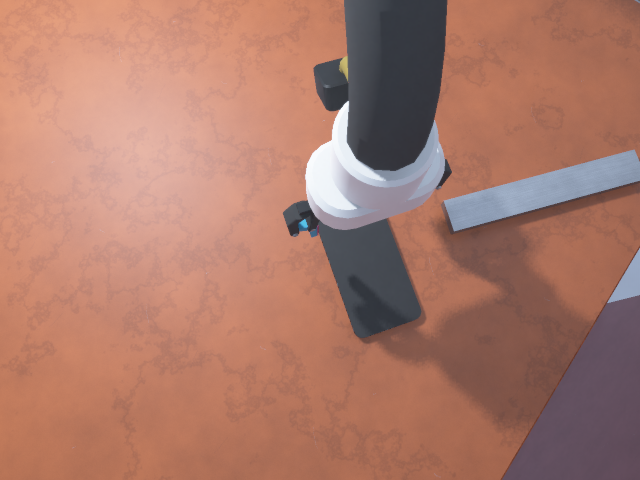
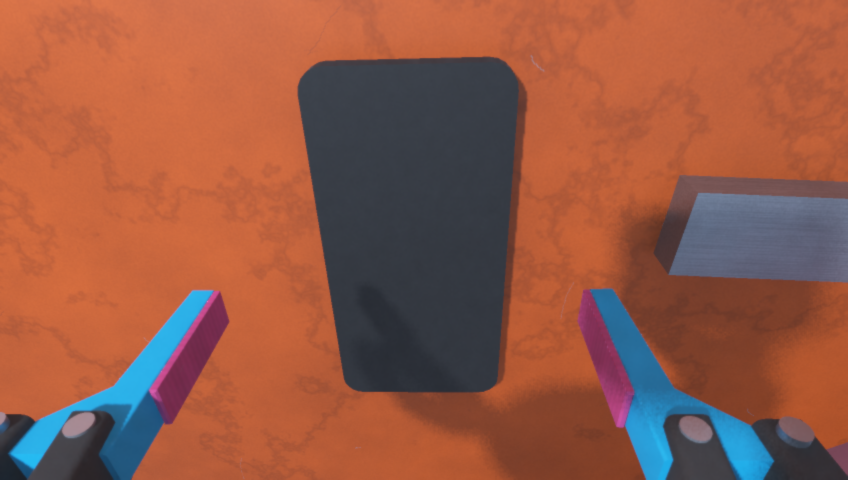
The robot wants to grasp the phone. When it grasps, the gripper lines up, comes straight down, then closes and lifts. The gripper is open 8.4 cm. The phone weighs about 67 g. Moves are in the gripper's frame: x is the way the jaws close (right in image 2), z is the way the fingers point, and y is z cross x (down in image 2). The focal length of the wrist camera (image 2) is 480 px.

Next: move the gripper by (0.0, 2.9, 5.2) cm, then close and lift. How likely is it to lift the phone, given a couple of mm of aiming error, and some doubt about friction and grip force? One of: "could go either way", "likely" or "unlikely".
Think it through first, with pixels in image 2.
Open fingertips: (299, 277) and (532, 276)
Their height above the table: 1.9 cm
Way in: clear.
Between the pads: nothing. They close 1.0 cm short of it.
Answer: unlikely
